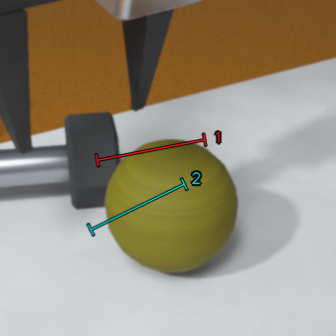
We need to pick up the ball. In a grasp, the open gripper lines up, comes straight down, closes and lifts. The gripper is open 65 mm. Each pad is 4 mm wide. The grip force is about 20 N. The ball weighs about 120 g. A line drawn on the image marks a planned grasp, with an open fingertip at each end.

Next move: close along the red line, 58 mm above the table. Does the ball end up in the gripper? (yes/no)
no
